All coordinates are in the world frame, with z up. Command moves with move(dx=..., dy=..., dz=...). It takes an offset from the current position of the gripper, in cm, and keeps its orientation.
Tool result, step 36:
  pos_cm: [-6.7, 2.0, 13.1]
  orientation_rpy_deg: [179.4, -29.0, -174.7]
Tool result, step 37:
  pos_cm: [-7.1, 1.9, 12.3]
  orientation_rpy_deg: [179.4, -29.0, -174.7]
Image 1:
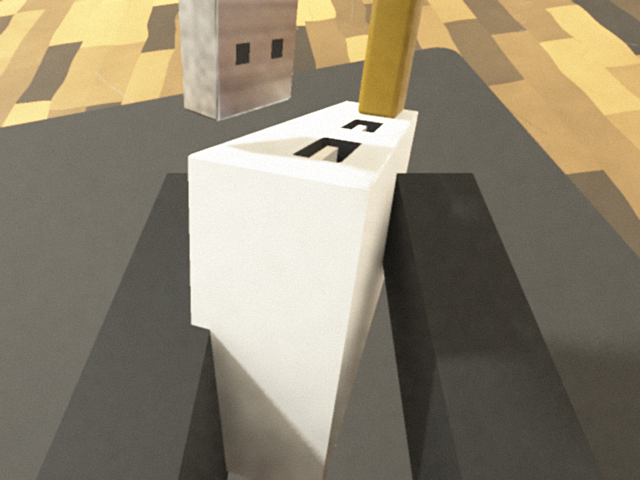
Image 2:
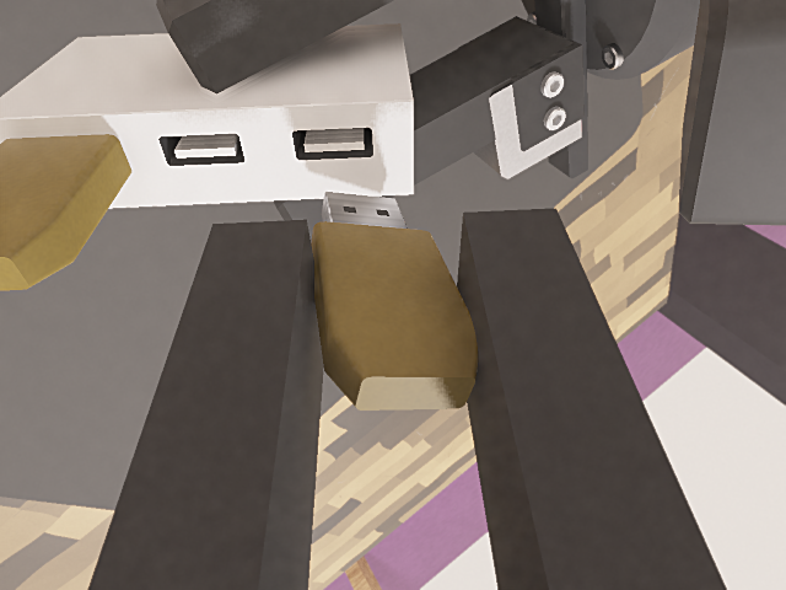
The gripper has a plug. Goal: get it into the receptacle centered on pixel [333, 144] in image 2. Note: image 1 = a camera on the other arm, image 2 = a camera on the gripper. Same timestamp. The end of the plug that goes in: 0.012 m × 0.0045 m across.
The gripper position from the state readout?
[-7.1, 1.9, 12.3]
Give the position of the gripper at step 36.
[-6.7, 2.0, 13.1]
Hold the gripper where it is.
move(dx=0.0, dy=0.0, dz=0.0)
